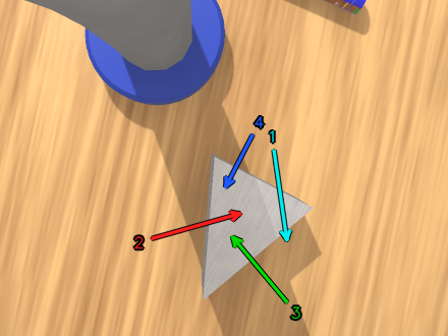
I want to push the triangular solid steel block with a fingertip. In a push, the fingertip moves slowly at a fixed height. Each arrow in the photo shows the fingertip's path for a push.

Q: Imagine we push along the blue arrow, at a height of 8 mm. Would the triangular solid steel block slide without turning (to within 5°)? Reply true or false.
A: false
